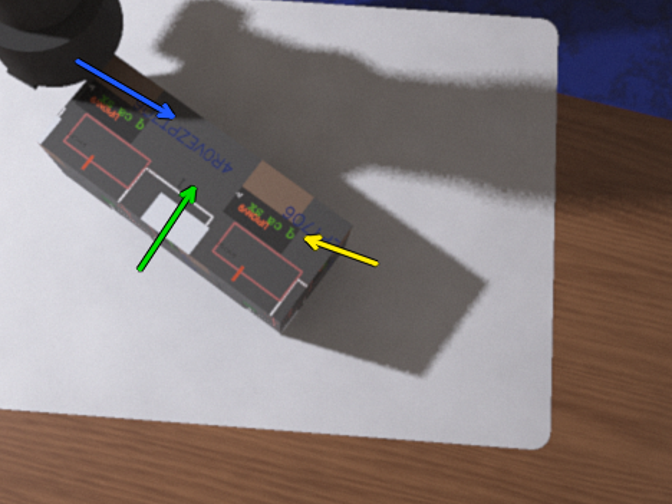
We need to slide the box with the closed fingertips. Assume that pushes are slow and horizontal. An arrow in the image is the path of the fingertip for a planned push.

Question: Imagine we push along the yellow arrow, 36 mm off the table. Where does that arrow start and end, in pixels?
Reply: From [376, 263] to [307, 238]

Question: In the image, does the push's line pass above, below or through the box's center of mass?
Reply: Through it

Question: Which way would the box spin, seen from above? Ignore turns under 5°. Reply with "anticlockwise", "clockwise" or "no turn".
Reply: no turn
